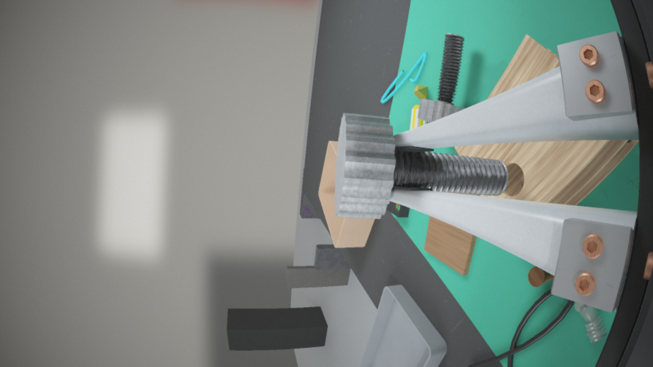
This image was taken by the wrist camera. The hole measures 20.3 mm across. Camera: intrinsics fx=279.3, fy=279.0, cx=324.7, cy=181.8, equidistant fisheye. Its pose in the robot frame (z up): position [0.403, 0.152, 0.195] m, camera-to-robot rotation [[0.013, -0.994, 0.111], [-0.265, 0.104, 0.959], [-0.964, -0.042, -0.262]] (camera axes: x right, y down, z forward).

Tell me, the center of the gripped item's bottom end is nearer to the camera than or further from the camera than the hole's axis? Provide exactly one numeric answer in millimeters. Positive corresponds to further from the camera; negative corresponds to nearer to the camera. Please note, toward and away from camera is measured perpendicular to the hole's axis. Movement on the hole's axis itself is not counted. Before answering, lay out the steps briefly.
Tip at (498, 178), hole at (511, 179)
Gap along the axis ≈ 18.4 mm
Pushed straight in, it lands at (516, 179)
Its miss has a component of 5.7 px nearer to the camera
Scale that way ≈ 1.27 px/mm
Offset = 5.7 / 1.27 = 4.5 mm
Answer: -4.5

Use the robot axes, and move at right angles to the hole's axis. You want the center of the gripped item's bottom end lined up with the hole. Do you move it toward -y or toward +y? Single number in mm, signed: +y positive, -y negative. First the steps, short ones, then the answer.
Move toward the bottom of the picture ≈ 0.2 mm, along [-0.98, 0.18, 0.00]
Move further from the camera ≈ 4.5 mm, along [0.18, 0.98, 0.00]
y: 0.2 × 0.18 + 4.5 × 0.98 = 4.4 mm
Answer: 4.4

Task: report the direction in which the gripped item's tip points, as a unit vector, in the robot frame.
[-0.05, -0.22, -0.97]

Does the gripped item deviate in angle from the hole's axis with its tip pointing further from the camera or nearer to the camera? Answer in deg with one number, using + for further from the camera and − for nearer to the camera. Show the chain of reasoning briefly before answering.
If it were straight, the gripped item would be seen about 39° from end-on
It's seen about 53° from end-on
Its tail end leans 53 - 39 = 14° further from the camera, so its tip points nearer to the camera
Answer: -14

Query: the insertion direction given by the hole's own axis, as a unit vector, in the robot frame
[0.00, 0.00, -1.00]
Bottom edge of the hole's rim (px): (509, 196)
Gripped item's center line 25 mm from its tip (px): (461, 174)
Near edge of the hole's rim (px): (524, 180)
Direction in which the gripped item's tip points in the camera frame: [1.00, 0.07, 0.04]
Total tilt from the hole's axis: 13 degrees
